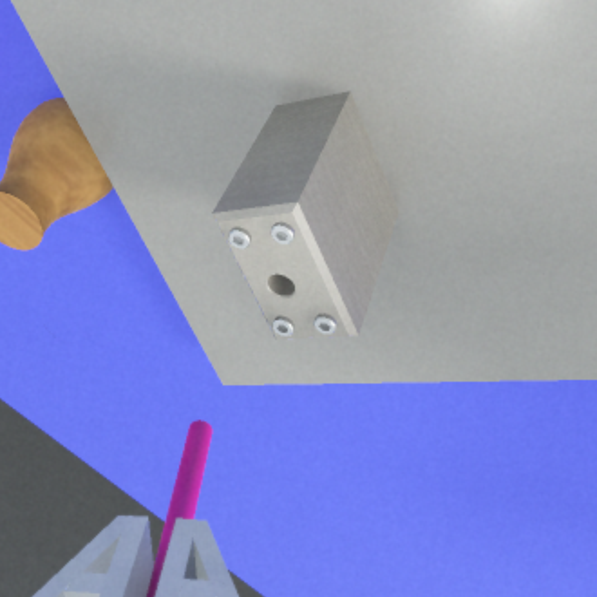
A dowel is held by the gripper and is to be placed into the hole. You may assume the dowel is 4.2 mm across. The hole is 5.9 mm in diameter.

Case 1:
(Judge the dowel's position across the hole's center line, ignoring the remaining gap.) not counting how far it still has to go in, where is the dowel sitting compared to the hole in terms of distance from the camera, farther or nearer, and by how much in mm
farther, 1.0 mm
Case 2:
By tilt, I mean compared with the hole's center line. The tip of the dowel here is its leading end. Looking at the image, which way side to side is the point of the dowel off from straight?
Left
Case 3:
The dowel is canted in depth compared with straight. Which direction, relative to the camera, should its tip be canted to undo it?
Toward the camera
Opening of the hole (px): (280, 286)
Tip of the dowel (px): (200, 429)
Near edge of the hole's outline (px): (285, 277)
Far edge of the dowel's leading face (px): (197, 438)
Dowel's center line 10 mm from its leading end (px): (190, 471)
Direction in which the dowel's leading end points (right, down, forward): [0.13, -0.34, 0.93]
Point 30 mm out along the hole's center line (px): (229, 400)
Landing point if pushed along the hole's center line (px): (268, 284)
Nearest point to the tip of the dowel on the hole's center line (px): (215, 433)
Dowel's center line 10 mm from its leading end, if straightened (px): (177, 478)
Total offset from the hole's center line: 2.7 mm
